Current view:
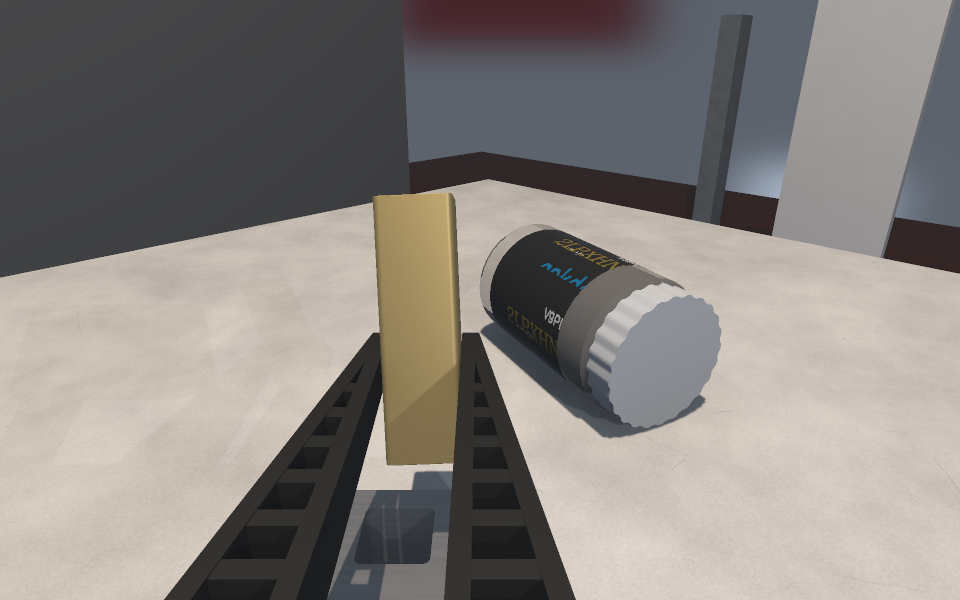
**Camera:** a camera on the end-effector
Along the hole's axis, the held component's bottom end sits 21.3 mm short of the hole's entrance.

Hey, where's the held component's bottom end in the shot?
(428, 451)

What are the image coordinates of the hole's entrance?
(396, 534)

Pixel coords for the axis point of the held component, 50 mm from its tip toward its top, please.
(417, 217)

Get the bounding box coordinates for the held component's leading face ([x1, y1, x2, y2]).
[385, 438, 466, 466]

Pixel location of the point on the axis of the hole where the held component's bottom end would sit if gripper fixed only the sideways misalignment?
(390, 457)

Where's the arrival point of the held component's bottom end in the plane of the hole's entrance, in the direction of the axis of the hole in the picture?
(431, 528)

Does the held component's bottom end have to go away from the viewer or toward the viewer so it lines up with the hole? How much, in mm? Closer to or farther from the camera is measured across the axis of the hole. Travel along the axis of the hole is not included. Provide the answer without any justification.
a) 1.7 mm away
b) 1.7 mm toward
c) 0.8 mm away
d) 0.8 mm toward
d

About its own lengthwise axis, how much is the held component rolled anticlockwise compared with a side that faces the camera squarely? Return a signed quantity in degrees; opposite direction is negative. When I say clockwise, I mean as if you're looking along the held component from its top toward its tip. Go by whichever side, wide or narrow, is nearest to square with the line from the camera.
-6

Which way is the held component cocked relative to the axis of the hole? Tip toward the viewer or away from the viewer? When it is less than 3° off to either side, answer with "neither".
toward

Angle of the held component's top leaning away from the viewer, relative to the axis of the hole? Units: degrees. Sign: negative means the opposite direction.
19
